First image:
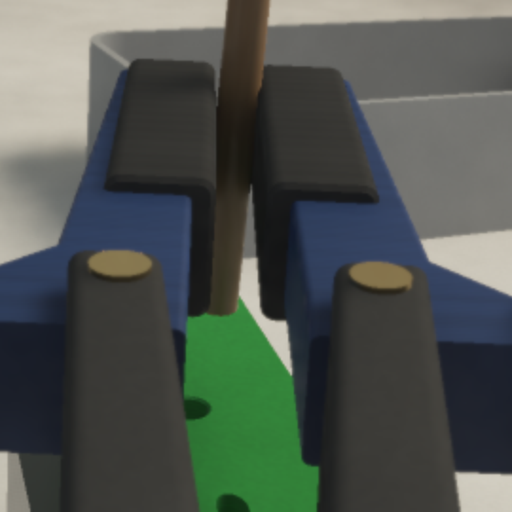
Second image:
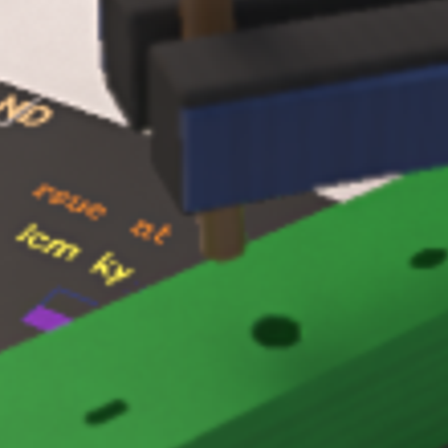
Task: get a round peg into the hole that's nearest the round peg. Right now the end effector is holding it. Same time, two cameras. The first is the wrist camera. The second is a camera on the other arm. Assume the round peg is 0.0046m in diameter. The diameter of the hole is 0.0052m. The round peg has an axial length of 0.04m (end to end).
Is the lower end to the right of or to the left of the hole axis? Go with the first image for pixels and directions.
Right
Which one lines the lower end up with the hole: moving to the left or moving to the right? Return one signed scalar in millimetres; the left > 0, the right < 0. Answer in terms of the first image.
+3
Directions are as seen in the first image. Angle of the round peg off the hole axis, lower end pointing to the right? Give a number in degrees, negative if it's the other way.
-3
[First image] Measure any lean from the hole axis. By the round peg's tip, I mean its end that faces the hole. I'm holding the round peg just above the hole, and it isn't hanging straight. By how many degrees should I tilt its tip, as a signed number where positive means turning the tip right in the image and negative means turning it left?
3°
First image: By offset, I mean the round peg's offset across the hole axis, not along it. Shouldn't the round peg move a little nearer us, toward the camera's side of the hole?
Yes
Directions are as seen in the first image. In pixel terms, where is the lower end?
[216, 308]
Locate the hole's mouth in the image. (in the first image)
[185, 407]
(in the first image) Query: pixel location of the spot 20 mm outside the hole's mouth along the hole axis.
[193, 238]
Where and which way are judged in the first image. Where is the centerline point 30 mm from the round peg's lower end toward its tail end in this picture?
[243, 50]
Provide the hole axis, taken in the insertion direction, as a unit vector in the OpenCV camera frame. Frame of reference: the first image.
[-0.05, 0.97, 0.24]
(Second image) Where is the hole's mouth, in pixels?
[277, 331]
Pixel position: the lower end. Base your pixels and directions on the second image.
[223, 250]
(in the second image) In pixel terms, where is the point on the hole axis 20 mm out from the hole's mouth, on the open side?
[274, 176]
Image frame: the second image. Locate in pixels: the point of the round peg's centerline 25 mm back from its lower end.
[208, 31]
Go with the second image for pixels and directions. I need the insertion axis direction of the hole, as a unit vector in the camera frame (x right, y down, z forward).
[-0.04, 0.76, 0.65]
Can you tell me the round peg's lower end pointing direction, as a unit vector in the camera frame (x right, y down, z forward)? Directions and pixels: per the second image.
[-0.02, 0.78, 0.62]
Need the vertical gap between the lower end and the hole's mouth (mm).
10 mm
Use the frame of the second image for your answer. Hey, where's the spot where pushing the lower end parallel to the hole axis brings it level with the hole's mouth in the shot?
[226, 324]
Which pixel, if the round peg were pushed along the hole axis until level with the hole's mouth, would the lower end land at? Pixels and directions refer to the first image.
[212, 390]
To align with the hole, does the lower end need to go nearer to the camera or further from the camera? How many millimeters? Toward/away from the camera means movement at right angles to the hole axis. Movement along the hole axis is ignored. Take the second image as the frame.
Nearer, 1 mm
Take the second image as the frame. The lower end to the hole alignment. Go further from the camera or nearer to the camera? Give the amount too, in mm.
Nearer, 1 mm
